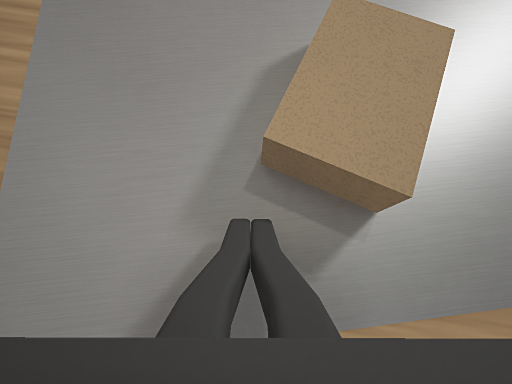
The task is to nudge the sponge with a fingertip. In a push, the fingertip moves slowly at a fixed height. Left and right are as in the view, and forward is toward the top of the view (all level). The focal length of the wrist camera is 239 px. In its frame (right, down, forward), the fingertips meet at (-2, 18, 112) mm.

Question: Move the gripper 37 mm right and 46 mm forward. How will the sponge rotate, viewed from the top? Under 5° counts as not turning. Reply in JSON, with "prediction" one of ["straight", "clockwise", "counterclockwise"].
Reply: {"prediction": "straight"}

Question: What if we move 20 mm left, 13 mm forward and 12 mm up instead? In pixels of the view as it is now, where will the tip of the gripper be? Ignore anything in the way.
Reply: (205, 196)
